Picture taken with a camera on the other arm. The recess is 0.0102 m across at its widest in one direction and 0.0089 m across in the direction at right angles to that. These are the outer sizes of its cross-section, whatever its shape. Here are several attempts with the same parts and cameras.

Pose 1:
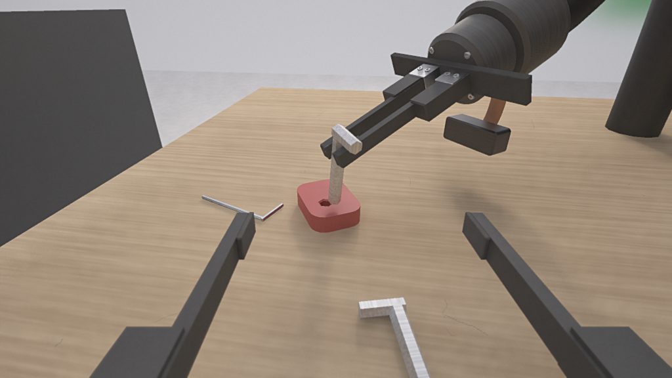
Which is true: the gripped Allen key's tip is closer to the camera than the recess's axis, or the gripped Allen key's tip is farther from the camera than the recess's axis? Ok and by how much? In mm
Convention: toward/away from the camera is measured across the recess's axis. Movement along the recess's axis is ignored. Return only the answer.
closer, 6.5 mm
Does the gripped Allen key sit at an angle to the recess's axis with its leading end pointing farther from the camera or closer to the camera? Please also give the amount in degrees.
farther, 7.8°

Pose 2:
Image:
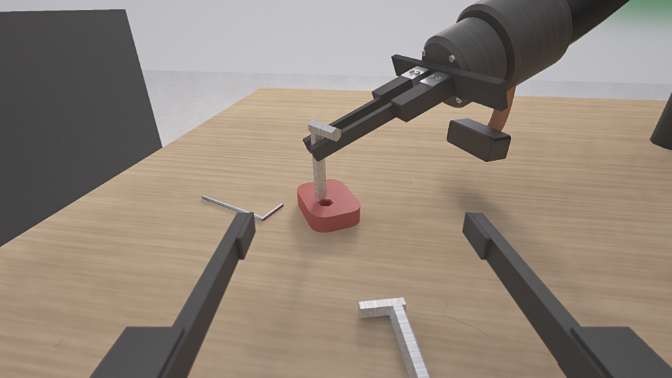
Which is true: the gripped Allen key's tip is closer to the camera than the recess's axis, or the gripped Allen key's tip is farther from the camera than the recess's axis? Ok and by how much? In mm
farther, 4.2 mm
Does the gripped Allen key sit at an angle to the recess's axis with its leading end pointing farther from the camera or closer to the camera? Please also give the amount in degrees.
farther, 1.1°

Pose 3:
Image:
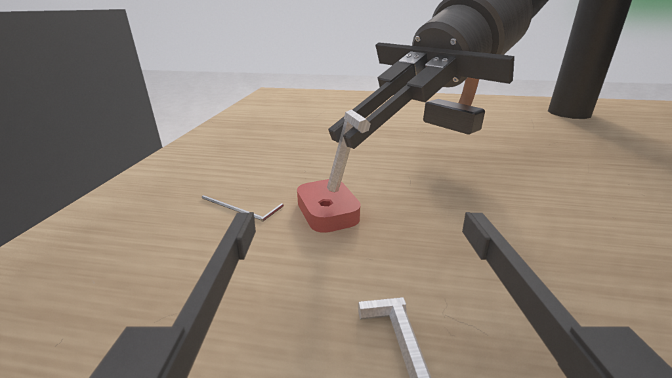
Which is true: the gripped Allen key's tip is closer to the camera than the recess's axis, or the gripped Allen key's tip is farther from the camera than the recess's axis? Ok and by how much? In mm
farther, 1.9 mm
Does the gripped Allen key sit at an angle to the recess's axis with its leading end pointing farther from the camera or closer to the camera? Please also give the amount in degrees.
closer, 5.6°
